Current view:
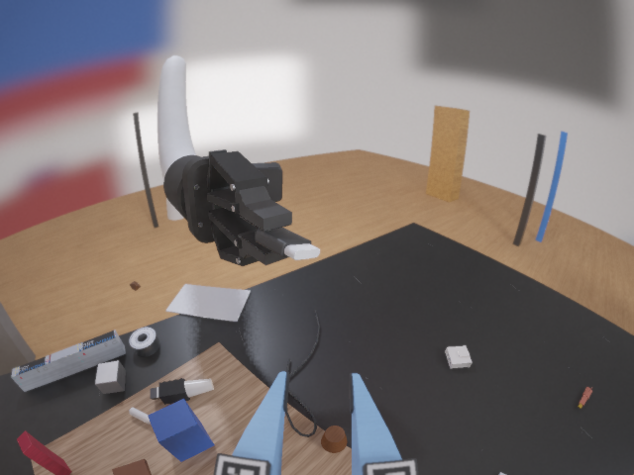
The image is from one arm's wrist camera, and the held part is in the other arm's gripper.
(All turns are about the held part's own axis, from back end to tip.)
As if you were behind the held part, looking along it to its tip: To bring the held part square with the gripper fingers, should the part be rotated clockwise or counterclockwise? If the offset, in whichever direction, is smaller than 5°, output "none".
Clockwise

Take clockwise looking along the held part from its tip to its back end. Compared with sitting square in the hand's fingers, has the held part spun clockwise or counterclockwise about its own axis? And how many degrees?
Clockwise, 15.5°

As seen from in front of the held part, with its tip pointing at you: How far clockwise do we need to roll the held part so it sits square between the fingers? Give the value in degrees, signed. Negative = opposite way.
-15.5
